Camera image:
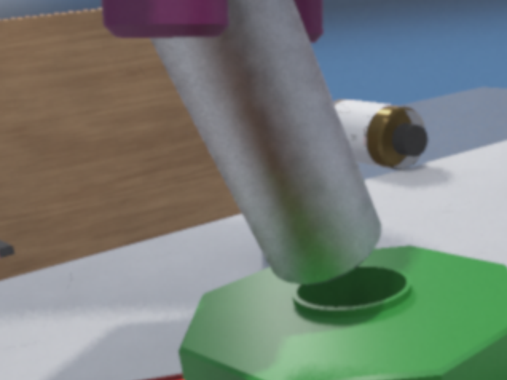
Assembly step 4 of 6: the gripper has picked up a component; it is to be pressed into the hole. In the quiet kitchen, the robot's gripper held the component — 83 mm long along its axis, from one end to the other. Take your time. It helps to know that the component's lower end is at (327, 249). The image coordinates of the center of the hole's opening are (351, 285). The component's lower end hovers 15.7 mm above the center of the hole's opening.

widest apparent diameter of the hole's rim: 111 px
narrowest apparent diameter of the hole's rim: 40 px

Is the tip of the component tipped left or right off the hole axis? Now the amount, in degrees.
right, 15 deg

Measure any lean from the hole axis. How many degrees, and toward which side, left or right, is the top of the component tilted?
15 degrees, left

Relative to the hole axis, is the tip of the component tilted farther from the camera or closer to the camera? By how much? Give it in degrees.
farther, 17 deg

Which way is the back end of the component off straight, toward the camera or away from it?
Toward the camera, by 17°.
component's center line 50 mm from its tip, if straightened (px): (304, 49)

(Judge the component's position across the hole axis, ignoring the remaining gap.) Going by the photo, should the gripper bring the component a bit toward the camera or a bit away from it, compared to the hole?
A bit away from the camera, 13 mm.

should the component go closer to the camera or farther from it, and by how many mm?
farther from the camera, 13 mm
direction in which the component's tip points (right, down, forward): [0.31, 0.72, 0.62]
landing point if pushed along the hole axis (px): (334, 305)
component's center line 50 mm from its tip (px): (249, 77)
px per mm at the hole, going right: 3.5
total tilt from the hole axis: 22 deg
